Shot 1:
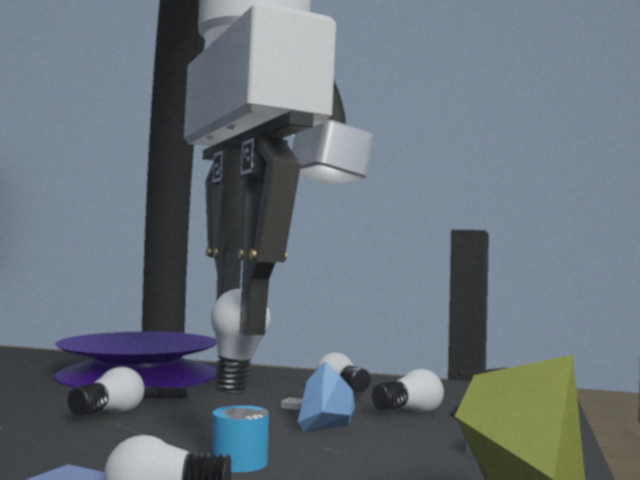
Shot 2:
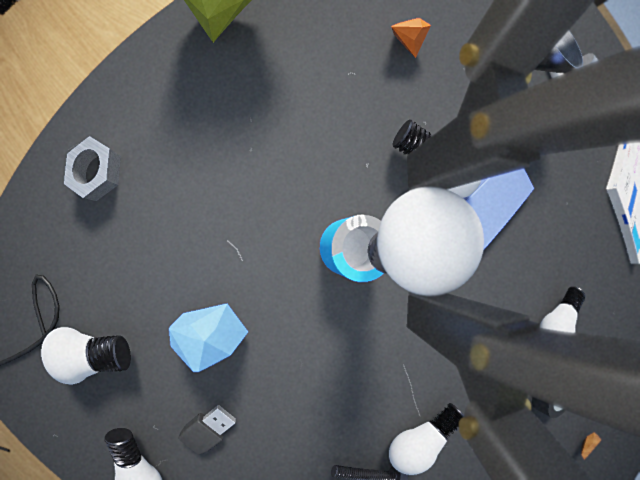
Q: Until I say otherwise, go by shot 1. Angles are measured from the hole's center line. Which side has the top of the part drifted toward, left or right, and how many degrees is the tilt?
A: Right, 6.7°

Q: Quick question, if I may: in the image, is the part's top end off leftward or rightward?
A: It is off 6.7° rightward.

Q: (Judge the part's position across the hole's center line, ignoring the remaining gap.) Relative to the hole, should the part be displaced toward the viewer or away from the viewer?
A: Away from the viewer

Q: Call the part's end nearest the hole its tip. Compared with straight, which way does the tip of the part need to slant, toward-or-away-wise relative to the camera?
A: Toward the camera

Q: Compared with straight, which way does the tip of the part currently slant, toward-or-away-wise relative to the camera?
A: Away from the camera

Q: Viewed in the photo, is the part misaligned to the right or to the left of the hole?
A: Left

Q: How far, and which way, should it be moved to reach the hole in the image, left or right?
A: 6 mm right
